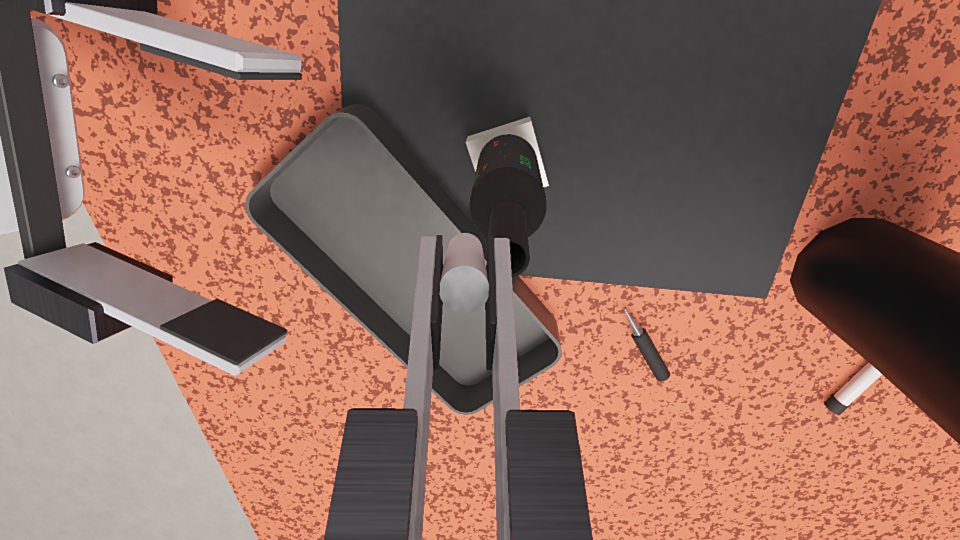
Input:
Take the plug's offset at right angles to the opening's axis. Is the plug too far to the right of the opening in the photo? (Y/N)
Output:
N
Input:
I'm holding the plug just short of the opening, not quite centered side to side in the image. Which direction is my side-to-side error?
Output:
Leftward.
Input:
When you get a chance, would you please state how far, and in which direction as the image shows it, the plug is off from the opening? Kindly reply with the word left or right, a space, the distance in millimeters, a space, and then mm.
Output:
left 16 mm
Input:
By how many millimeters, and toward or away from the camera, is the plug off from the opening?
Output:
6 mm toward the camera.
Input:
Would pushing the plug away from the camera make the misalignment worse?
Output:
No
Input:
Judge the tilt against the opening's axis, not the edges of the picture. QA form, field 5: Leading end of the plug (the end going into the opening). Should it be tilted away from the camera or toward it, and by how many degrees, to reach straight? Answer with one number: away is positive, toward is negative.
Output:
-9°
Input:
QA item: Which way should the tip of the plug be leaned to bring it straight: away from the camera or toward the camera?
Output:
The tip should be leaned 9° toward the camera.
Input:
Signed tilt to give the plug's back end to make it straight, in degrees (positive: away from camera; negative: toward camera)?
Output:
+9°
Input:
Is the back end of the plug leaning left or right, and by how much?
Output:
Right, 3°
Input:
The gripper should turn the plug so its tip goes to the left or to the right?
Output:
So the tip goes to the right.
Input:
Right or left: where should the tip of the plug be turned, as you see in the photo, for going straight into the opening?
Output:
right
